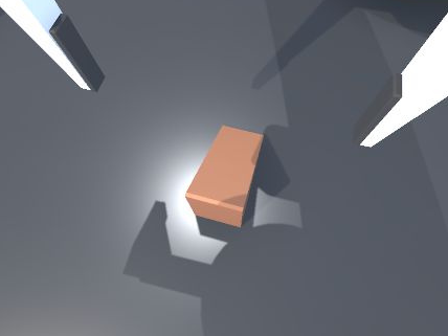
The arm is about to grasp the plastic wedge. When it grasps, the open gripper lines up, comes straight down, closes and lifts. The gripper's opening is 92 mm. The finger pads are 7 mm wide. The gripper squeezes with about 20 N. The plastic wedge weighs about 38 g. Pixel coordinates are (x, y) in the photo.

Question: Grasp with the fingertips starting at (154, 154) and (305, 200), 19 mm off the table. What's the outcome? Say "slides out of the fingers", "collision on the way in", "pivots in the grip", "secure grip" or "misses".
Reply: secure grip
